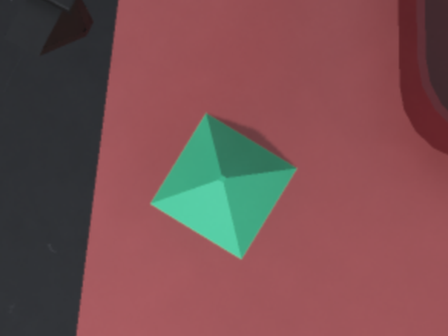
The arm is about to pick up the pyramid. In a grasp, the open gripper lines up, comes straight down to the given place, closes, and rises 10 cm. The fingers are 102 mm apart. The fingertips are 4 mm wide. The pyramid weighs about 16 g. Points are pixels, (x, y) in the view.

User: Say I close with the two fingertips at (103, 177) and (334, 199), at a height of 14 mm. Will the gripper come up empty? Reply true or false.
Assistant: true
